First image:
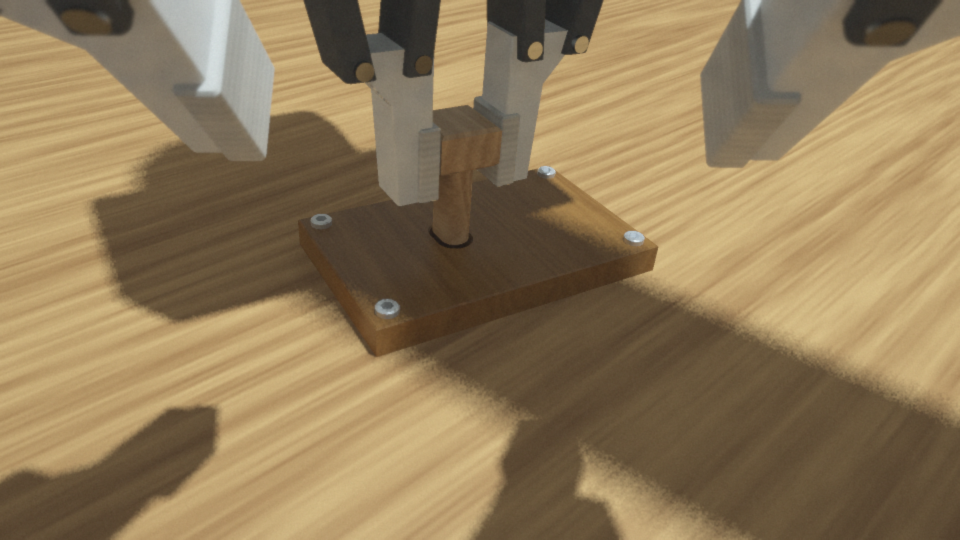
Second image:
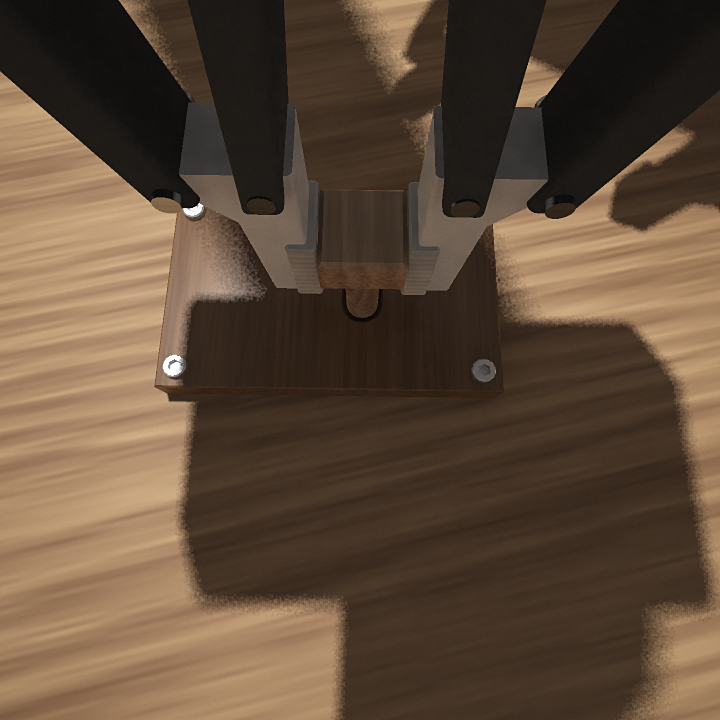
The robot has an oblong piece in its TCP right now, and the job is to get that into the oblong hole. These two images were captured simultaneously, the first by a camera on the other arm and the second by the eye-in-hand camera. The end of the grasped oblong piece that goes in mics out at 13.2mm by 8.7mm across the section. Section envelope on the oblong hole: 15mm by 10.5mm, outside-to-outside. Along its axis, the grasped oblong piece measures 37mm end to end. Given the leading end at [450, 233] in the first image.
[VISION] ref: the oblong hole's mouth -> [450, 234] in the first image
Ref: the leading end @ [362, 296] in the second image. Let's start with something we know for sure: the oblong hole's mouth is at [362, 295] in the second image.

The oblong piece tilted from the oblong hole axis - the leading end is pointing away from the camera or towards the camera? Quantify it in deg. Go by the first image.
0.1 degrees towards

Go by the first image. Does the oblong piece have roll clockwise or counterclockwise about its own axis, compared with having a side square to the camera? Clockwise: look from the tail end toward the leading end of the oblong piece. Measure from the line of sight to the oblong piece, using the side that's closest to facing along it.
Counterclockwise

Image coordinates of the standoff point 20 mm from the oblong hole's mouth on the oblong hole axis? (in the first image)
[453, 175]

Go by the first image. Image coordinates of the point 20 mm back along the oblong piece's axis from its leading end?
[453, 174]

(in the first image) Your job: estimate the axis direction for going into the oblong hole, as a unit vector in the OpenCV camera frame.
[-0.07, 0.82, 0.56]

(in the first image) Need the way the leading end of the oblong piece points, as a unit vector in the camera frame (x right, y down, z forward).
[-0.07, 0.83, 0.56]

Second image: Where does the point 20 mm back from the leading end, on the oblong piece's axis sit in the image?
[362, 263]

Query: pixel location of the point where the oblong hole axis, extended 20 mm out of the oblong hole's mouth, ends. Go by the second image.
[362, 263]

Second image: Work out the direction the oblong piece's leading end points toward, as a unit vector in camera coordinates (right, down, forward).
[0.00, 0.26, 0.97]

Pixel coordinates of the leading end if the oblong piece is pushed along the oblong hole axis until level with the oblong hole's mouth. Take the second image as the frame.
[362, 296]

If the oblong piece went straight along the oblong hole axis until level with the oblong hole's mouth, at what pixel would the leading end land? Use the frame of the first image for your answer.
[450, 234]

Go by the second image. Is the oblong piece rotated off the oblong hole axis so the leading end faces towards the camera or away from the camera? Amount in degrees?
0.0 degrees
